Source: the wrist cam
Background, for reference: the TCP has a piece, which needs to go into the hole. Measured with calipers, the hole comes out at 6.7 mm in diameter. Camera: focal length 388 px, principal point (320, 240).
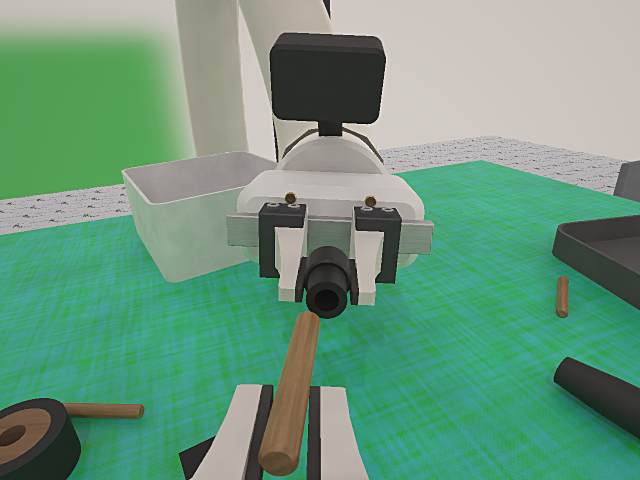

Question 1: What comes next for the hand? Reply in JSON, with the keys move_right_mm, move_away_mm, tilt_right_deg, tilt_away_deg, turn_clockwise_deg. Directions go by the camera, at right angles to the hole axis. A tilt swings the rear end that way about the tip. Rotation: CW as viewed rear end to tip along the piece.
{"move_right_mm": 4.4, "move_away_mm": -4.7, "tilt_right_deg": 3, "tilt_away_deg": 3, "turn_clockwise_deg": 0}

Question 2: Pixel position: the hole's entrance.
(326, 300)

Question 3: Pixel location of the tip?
(308, 320)

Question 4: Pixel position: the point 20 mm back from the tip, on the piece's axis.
(298, 365)

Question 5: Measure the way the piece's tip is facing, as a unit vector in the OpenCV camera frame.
[0.08, -0.29, 0.96]

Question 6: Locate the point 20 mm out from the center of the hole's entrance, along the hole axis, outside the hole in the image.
(324, 343)

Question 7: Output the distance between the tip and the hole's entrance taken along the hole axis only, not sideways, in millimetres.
3

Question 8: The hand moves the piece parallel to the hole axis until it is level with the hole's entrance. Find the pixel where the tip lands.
(309, 314)

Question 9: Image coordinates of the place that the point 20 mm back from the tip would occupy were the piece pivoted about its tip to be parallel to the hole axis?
(302, 369)
